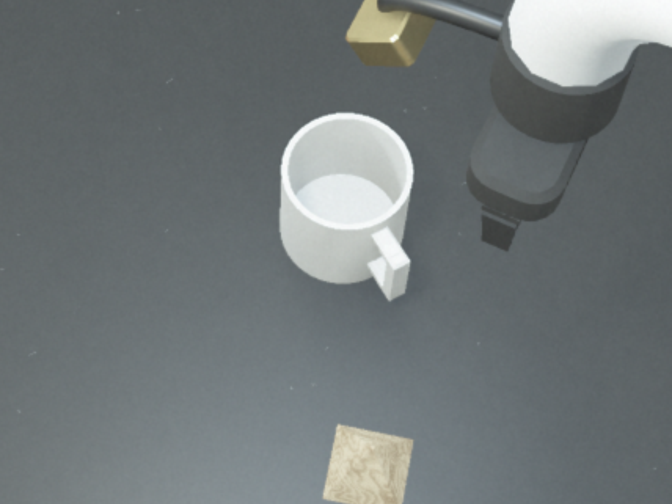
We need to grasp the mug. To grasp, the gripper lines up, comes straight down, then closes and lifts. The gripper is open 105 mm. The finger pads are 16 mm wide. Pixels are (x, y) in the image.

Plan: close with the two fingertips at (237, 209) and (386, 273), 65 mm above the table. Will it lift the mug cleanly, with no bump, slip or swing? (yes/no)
no
